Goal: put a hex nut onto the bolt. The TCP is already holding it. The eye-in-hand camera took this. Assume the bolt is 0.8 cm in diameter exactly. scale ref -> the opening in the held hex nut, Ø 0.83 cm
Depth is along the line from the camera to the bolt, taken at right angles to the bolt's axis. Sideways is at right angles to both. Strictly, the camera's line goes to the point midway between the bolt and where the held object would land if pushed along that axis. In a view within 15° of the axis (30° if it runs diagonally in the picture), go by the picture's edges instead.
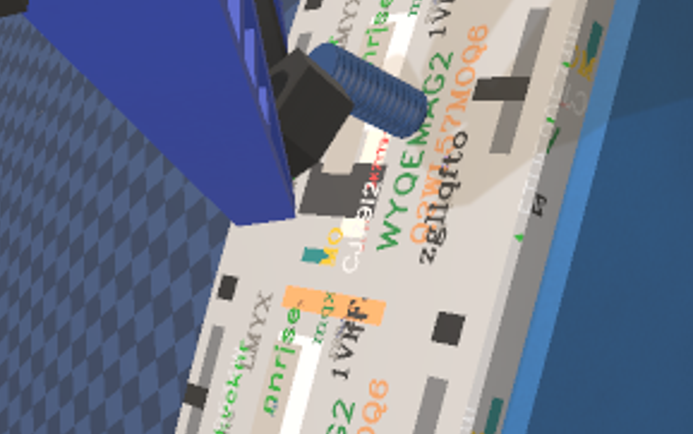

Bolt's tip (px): [317, 67]
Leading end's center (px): [307, 139]
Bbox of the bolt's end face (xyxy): [298, 41, 336, 92]
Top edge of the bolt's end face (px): [330, 42]
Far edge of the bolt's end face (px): [303, 61]
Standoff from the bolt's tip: 16.0 mm
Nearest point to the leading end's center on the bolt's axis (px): [224, 21]
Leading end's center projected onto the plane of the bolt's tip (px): [410, 186]

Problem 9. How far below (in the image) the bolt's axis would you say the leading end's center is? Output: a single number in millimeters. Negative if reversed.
8.3

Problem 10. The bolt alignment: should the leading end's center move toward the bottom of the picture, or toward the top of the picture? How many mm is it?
8.3 mm up

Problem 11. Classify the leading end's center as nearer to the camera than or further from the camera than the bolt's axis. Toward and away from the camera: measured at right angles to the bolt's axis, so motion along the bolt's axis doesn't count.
Nearer

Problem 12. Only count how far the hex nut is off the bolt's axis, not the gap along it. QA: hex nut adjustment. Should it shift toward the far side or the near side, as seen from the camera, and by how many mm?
Far side, 29.2 mm

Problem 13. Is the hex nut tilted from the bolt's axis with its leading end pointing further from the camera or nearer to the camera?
Nearer

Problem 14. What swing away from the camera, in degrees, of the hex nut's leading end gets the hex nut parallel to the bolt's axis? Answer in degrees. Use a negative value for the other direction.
14

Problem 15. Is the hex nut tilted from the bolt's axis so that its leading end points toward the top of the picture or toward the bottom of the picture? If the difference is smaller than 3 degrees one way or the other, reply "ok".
Down

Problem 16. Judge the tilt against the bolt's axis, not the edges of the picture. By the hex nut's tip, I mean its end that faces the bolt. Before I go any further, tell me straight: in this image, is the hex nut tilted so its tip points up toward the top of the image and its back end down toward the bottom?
No
